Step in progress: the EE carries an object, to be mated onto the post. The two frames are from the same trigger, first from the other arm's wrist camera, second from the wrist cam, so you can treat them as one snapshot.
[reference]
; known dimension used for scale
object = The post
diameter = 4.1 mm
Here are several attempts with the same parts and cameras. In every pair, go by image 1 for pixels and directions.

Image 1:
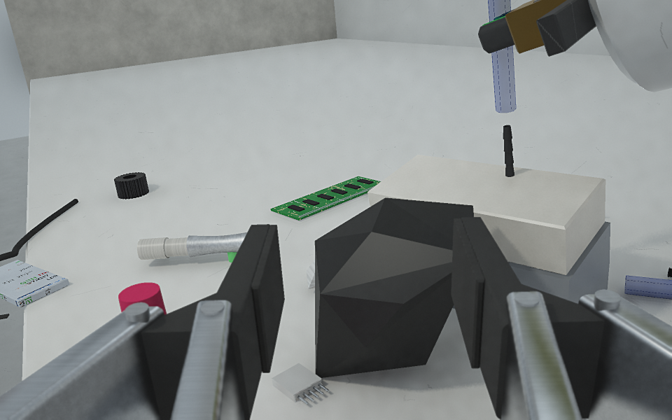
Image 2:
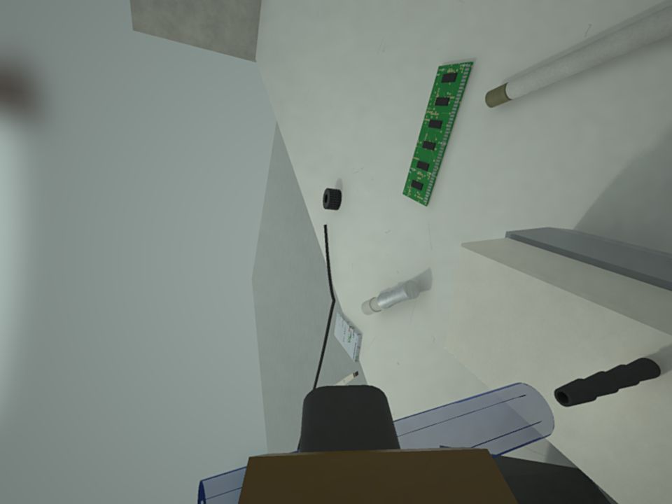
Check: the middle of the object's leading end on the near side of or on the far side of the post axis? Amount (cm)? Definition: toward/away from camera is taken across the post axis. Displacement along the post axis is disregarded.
0.00 cm
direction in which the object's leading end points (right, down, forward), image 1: [0.19, 0.87, 0.45]

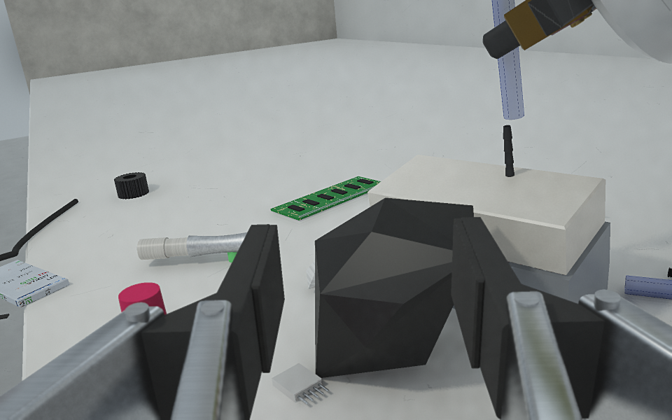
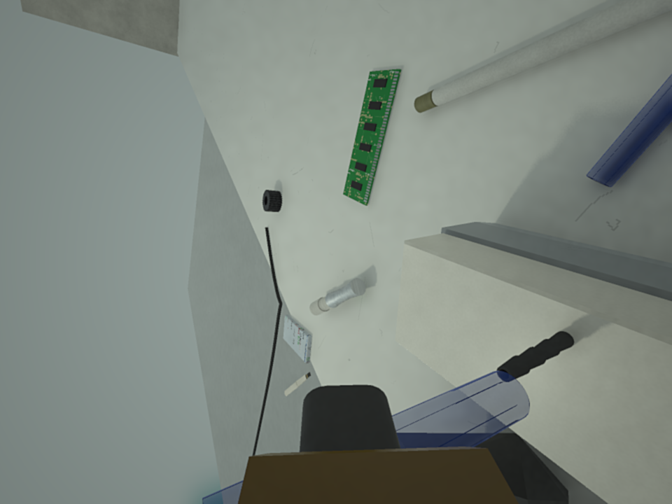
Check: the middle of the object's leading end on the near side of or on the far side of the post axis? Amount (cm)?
0.15 cm to the near side
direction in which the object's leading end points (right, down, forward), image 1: [0.21, 0.89, 0.40]

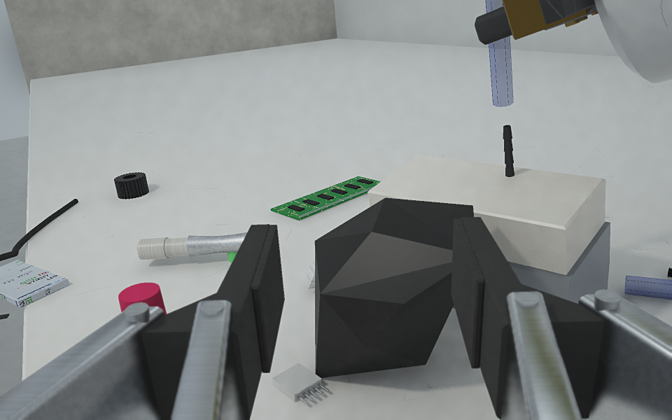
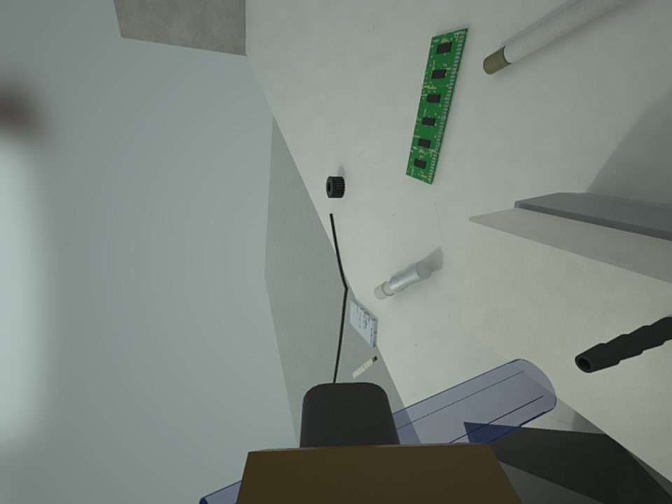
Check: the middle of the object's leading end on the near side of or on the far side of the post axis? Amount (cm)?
0.03 cm to the near side
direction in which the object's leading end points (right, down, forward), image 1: [0.20, 0.85, 0.49]

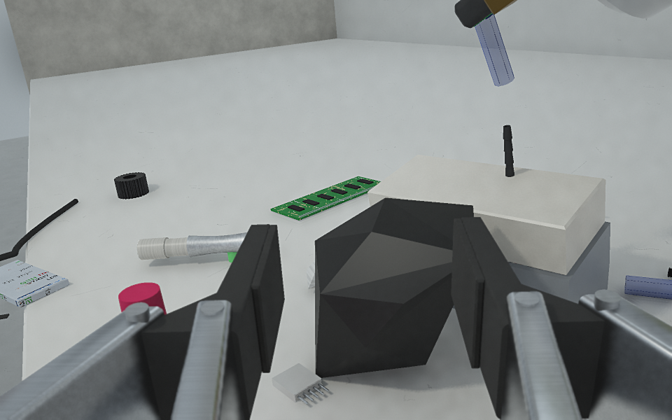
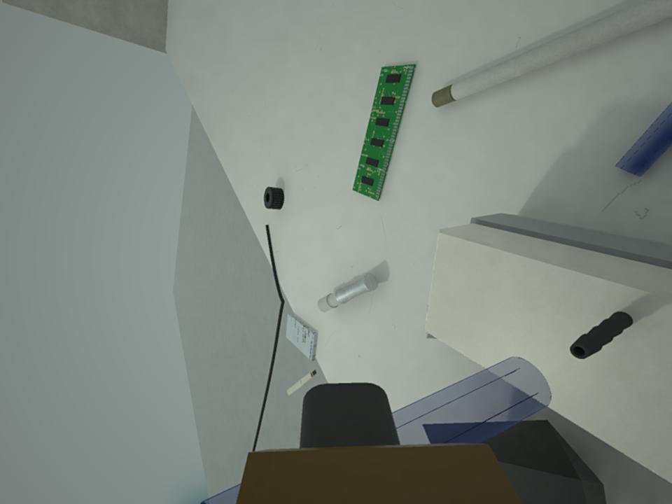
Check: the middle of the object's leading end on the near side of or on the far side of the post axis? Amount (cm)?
0.14 cm to the far side
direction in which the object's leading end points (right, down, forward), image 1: [0.42, 0.81, 0.42]

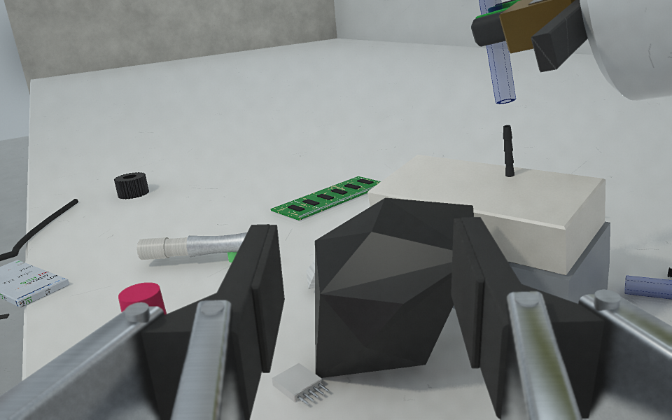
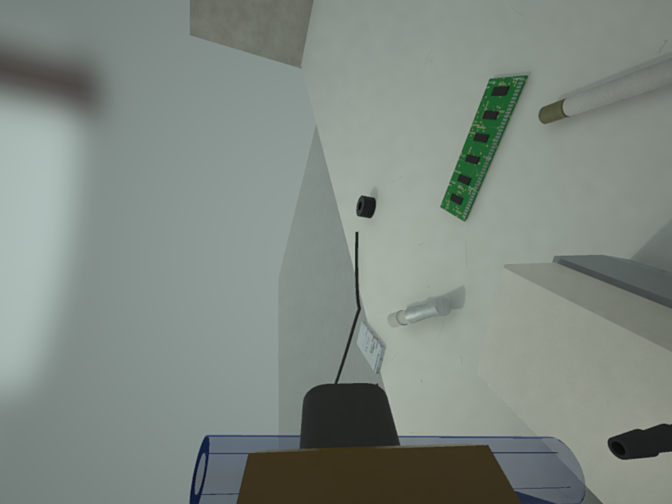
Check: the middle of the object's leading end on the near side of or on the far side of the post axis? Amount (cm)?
0.11 cm to the near side
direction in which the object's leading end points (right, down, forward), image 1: [0.25, 0.91, 0.33]
